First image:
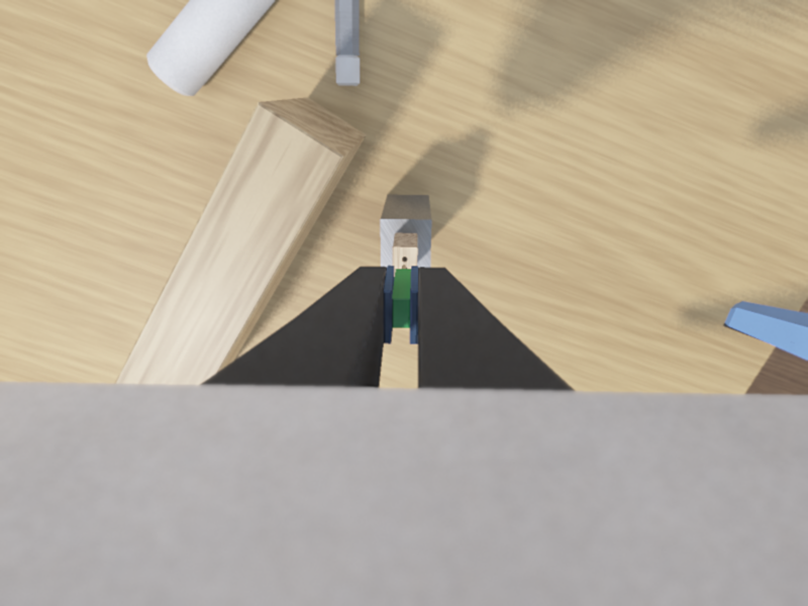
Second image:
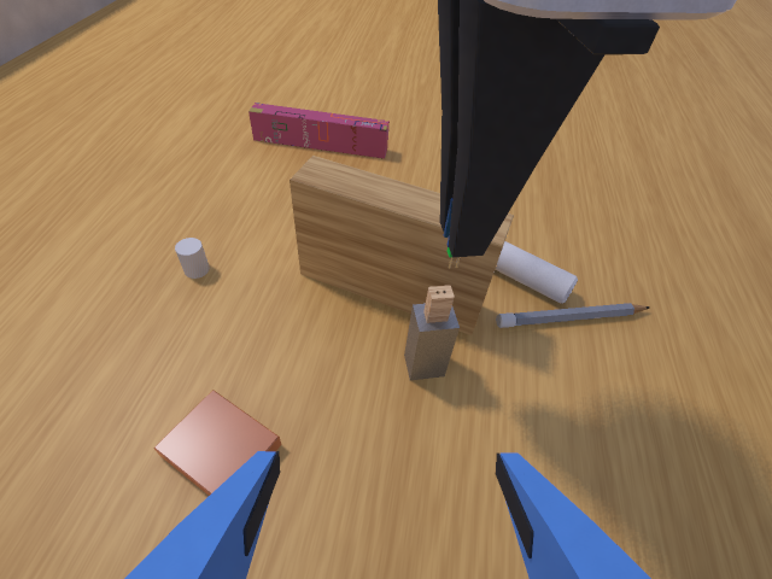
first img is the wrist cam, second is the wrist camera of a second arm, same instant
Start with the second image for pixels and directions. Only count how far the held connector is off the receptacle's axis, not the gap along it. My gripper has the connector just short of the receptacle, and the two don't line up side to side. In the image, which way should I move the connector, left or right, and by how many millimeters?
Left, 3 mm
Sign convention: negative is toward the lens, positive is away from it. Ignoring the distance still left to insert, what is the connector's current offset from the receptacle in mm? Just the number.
1
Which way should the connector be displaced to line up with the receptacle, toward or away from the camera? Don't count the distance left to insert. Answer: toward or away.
toward
